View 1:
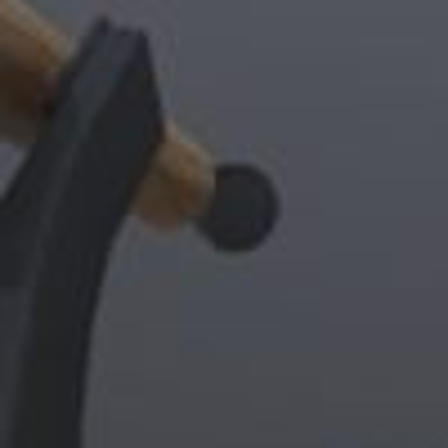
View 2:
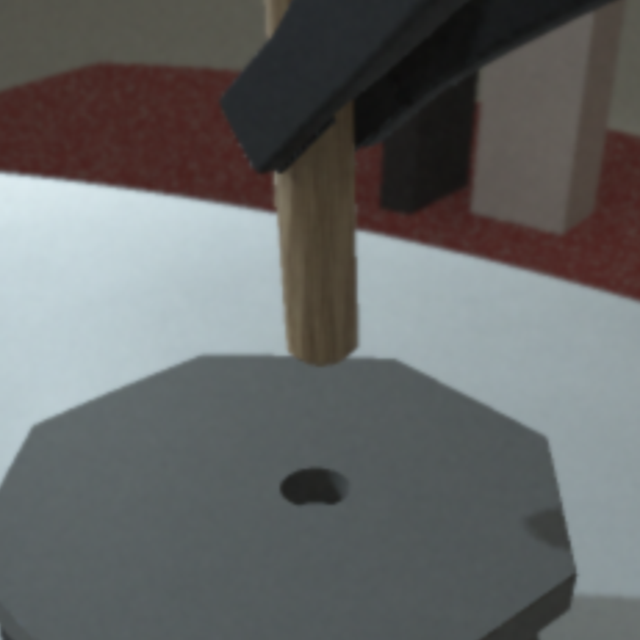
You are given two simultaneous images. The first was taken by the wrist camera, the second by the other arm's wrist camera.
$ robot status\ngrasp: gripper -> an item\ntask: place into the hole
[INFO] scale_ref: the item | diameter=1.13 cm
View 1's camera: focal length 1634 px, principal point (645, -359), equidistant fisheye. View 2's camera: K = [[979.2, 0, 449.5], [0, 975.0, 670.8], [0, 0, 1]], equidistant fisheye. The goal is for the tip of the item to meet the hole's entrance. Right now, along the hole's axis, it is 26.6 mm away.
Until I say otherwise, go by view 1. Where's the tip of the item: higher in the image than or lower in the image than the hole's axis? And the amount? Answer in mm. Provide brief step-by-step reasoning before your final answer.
Leading end at (173, 186), hole at (233, 208)
Gap along the axis ≈ 26.6 mm
Pushed straight in, it lands at (231, 223)
Its miss has a component of 15.6 px toward the bottom of the picture
Scale that way ≈ 7.4 px/mm
Offset = 15.6 / 7.4 = 2.1 mm
=> 2.1 mm lower
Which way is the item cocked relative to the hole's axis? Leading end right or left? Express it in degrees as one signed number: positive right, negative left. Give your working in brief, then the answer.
Leading end at (173, 186)
30 mm back along its center line: (76, 119)
If it were straight, that would be at (88, 130)
The difference has a component of 14.0 px left
At about 9.31 px/mm, that's 14.0 / 9.31 = 1.5 mm
Its rear end leans asin(1.5 / 30) = 3° that way, so its leading end points right
=> 3
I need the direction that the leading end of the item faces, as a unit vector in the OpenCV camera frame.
[0.07, 0.52, 0.85]
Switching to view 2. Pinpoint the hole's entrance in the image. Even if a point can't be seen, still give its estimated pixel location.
(315, 487)
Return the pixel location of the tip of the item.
(323, 355)
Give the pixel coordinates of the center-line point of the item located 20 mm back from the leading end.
(317, 238)
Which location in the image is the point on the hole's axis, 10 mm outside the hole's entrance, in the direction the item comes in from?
(314, 438)
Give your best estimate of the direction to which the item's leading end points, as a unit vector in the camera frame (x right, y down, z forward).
[-0.02, 0.69, 0.72]
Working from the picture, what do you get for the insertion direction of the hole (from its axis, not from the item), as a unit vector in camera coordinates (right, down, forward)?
[-0.08, 0.70, 0.71]
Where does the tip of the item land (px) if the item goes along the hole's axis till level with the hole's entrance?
(322, 492)
